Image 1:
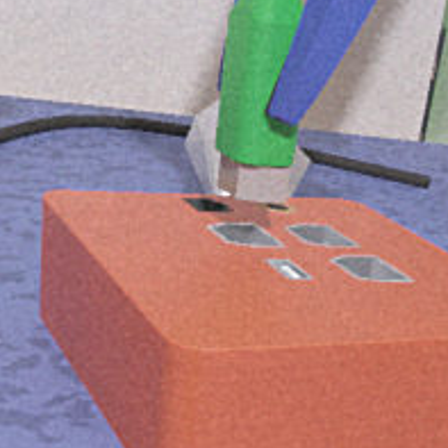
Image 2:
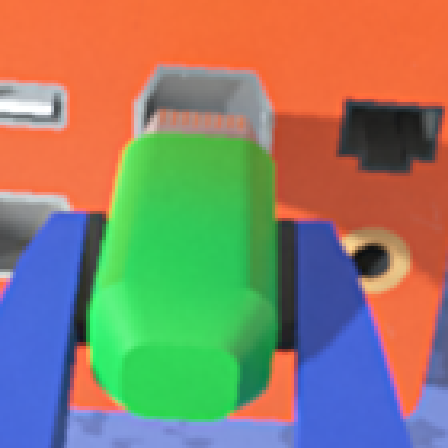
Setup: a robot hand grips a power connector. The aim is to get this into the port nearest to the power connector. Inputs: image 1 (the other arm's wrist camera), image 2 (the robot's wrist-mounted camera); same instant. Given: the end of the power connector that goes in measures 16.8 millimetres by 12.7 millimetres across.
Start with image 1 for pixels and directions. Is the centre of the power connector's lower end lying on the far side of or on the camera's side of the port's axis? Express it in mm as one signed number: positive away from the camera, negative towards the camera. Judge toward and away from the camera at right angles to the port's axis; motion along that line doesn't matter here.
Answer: 0.0
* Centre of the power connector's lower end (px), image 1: (248, 193)
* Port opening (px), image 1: (243, 234)
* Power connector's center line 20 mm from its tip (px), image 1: (259, 112)
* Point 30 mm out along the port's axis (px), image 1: (258, 115)
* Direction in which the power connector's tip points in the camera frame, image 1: [-0.16, 0.89, 0.43]
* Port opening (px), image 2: (204, 117)
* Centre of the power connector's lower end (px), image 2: (200, 154)
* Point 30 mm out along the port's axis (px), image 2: (193, 232)
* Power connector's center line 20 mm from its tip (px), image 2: (192, 235)
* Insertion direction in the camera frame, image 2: [0.01, -0.52, 0.86]
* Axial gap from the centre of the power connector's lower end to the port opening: 10.7 mm
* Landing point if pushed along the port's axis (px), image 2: (203, 117)
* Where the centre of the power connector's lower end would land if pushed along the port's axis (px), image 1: (243, 234)
